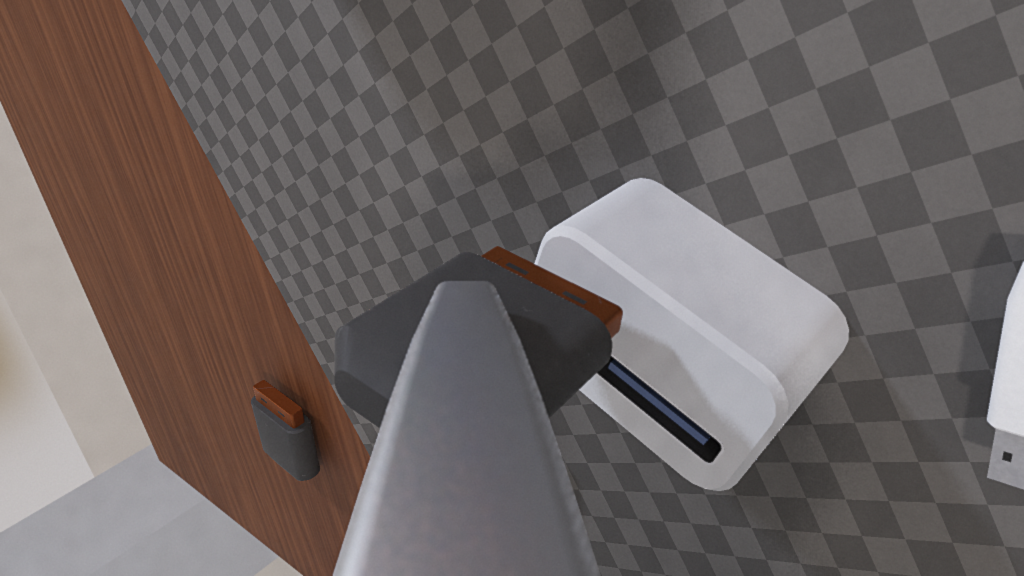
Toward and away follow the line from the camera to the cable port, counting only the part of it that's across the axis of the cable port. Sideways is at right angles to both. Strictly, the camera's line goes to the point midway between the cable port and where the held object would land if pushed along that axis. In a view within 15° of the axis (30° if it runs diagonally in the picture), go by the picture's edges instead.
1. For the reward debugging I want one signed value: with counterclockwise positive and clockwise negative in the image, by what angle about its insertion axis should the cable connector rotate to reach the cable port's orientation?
-11°
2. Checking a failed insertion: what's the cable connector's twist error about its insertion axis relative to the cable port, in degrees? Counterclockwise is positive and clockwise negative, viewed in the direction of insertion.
11°
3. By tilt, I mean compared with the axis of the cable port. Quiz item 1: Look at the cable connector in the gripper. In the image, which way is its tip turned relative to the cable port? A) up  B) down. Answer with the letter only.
A
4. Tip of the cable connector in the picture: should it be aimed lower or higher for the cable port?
lower
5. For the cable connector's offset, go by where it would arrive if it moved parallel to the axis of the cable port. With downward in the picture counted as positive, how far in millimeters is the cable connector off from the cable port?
-29 mm
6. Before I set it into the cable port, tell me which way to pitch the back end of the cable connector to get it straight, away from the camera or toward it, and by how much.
Away from the camera by 3°
